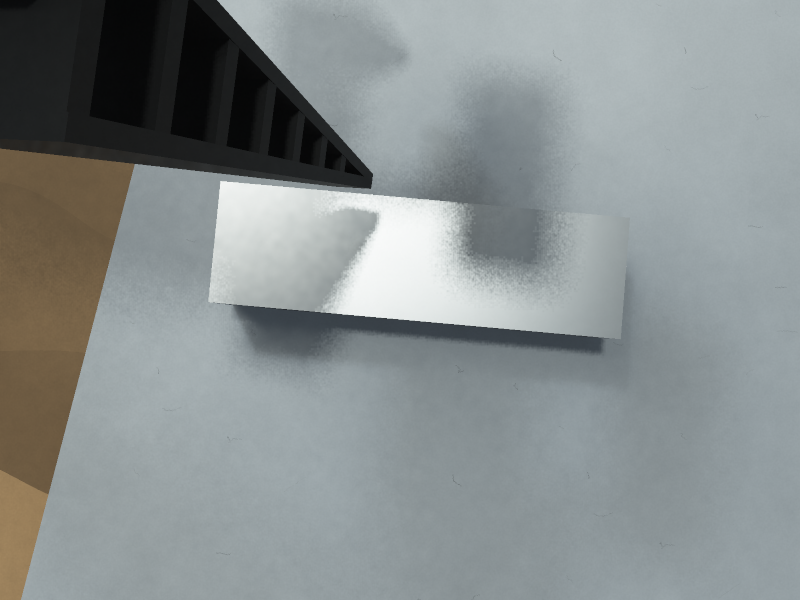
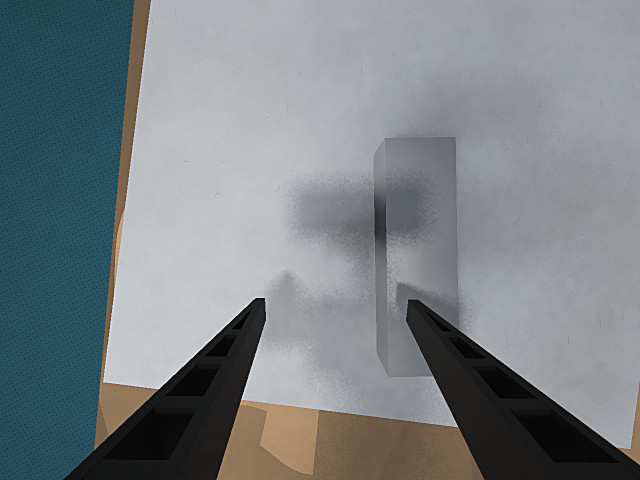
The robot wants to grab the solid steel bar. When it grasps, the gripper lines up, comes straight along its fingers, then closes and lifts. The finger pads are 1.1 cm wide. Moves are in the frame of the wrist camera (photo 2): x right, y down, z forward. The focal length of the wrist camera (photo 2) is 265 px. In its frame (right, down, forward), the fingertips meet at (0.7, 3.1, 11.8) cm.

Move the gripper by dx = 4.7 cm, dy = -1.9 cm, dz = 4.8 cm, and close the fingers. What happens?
It's held firmly, and lifts cleanly.

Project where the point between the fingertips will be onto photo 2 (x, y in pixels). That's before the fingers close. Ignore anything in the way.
(406, 258)

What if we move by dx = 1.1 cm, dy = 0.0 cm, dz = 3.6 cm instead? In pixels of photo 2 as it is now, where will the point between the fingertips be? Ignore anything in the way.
(351, 293)

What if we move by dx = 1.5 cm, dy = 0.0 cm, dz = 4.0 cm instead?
(357, 291)

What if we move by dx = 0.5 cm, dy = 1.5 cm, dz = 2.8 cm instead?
(341, 324)

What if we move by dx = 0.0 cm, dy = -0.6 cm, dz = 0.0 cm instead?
(336, 296)

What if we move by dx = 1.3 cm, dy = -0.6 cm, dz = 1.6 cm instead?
(360, 288)

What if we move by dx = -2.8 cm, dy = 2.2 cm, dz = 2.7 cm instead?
(282, 337)

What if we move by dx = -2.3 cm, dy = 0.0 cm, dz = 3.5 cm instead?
(293, 293)
